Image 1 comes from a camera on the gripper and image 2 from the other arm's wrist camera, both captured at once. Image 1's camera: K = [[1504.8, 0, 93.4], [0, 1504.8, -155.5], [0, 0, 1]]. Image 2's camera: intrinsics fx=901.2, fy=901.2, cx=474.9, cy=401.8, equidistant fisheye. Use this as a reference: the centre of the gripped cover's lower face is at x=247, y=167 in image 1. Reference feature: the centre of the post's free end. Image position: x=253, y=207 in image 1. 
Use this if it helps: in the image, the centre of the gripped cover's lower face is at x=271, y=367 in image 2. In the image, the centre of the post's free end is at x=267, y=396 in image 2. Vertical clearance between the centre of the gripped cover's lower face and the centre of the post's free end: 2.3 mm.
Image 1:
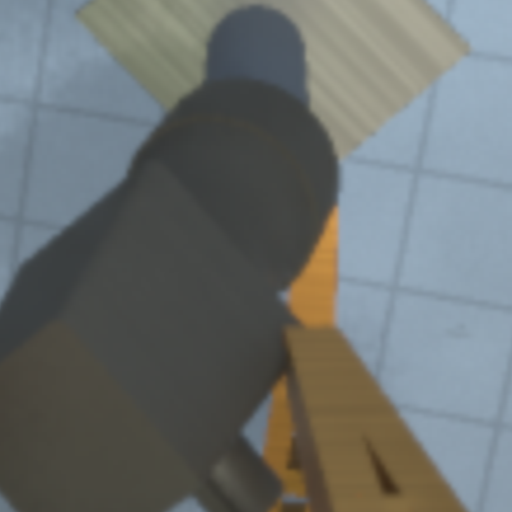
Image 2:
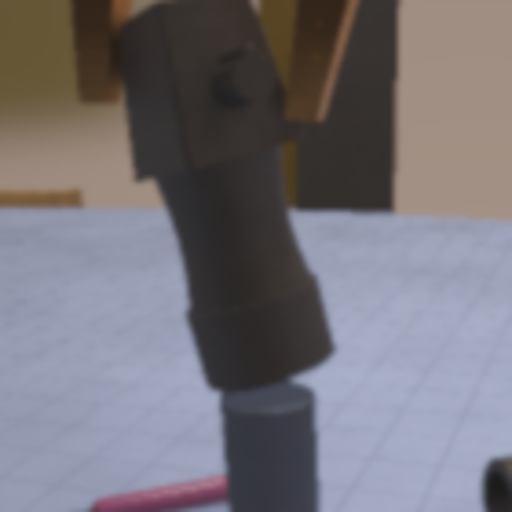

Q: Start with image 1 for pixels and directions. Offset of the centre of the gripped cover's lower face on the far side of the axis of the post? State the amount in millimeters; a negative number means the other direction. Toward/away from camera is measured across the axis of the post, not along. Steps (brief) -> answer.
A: Image 1: leading end at x=247, y=167, post at x=253, y=207
Image 2: leading end at x=271, y=367, post at x=267, y=396
Let g be the gap along the axis, d the offset away from image 1's camera, and s the offset to the right in image 1
s ≈ -0.7 mm
In image 1 it looks -4.1 mm out along the axis: 0.42 g + 0.91 d = -4.1
In image 2 it looks 4.1 mm out along the axis: 0.94 g - 0.33 d - 0.09 s = 4.1
Solving: g = 2.3 mm, d = -5.6 mm
Answer: -5.6
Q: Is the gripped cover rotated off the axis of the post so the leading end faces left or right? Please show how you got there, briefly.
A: Leading end at x=247, y=167
50 mm back along its center line: x=78, y=430
If it were straight, that would be at x=238, y=452
The difference has a component of 162.2 px left
At about 14.01 px/mm, that's 162.2 / 14.01 = 11.6 mm
Its tail end leans asin(11.6 / 50) = 13° that way, so its leading end points right
Answer: Right
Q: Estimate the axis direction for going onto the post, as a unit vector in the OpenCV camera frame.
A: [0.11, -0.19, 0.97]
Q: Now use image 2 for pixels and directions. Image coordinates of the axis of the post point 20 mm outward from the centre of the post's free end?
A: x=262, y=253
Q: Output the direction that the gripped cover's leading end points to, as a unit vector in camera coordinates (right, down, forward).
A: [0.20, 0.92, 0.34]
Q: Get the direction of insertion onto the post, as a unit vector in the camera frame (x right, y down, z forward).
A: [-0.03, 0.94, 0.35]
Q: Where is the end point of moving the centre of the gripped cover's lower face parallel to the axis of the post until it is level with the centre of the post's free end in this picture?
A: x=271, y=382
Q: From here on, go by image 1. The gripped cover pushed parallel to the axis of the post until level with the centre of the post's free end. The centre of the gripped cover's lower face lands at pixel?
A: x=247, y=158
